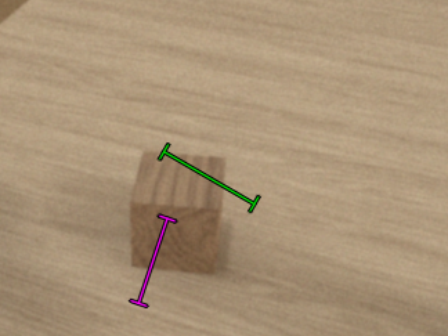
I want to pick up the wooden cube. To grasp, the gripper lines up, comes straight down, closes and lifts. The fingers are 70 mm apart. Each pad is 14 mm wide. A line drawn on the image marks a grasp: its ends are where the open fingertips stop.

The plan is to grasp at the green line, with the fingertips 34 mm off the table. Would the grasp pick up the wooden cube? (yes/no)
no
